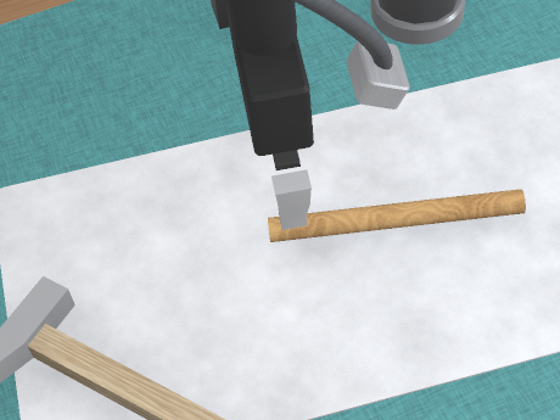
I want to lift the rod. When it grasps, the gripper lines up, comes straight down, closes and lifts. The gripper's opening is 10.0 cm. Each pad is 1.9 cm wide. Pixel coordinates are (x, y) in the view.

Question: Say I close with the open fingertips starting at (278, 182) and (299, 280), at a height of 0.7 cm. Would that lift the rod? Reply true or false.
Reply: true
